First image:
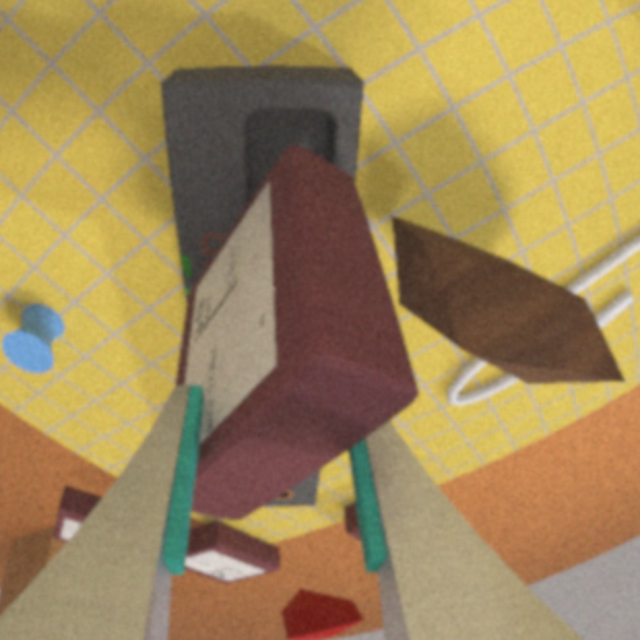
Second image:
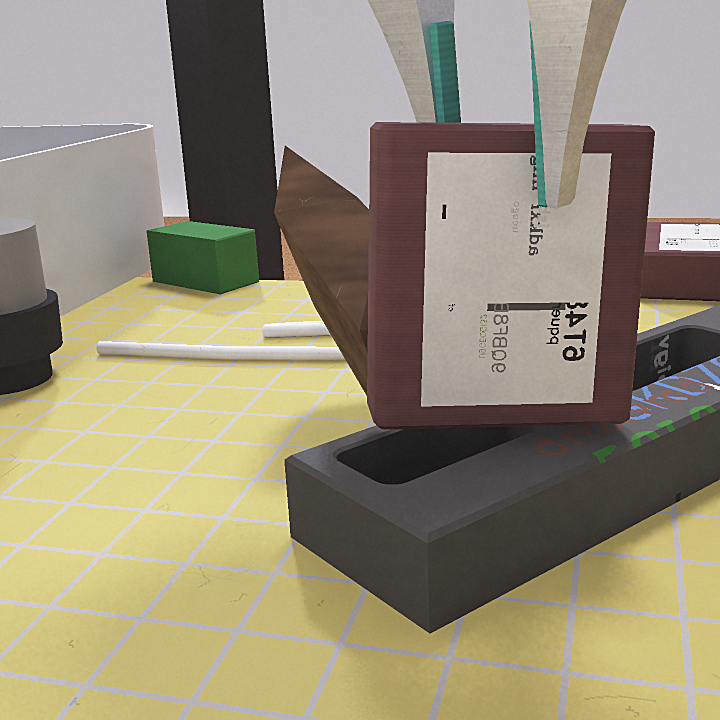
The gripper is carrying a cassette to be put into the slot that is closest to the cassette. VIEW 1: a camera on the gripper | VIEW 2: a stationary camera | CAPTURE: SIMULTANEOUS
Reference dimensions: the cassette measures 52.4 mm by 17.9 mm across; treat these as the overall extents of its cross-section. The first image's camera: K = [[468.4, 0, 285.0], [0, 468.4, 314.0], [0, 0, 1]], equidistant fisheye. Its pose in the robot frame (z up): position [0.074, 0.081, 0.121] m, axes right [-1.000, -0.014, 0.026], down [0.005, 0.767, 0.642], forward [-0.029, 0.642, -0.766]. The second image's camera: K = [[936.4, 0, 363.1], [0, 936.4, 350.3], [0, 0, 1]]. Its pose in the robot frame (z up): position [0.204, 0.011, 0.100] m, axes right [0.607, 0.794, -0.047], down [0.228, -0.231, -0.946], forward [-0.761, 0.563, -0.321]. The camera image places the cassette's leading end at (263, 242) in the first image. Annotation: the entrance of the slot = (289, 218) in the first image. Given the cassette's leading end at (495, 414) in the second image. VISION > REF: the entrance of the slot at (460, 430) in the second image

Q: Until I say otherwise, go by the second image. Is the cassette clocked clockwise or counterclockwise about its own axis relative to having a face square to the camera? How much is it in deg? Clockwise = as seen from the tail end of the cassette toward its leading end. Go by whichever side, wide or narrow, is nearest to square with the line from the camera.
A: Counterclockwise, 14.4°
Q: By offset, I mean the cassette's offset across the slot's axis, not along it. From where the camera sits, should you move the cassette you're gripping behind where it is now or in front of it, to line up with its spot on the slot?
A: Behind
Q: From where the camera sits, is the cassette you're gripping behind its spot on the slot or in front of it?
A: In front
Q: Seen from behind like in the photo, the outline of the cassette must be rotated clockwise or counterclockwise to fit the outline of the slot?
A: counterclockwise
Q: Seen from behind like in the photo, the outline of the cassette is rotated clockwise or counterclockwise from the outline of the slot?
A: clockwise
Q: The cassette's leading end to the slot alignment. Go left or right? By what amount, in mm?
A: Left, 7.2 mm
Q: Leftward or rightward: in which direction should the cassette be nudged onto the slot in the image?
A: Leftward
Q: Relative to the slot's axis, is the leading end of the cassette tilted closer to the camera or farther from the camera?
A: Closer
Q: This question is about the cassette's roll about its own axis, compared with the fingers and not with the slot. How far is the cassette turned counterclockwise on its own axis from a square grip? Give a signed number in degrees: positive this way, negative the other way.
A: -31.6
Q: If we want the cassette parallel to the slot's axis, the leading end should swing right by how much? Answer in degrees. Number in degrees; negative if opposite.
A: 2.8
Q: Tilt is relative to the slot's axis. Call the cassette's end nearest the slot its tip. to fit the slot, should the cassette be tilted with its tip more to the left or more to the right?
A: right
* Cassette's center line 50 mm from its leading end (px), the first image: (266, 421)
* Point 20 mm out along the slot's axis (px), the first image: (292, 263)
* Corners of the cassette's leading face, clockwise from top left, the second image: (370, 404), (599, 399), (626, 423), (379, 429)
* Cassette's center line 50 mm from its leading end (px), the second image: (507, 169)
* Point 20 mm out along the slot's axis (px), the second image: (459, 340)
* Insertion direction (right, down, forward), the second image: [0.05, 0.95, 0.32]
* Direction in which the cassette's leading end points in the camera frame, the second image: [-0.01, 0.97, 0.26]
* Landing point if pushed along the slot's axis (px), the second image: (495, 434)
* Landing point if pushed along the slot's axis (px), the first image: (263, 232)
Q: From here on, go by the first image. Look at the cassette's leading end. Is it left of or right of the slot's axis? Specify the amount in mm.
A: Left, 6.3 mm
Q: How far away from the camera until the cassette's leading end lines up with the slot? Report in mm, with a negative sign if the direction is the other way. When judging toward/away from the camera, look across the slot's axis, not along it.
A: -3.9
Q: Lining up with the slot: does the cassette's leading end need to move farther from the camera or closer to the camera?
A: Closer
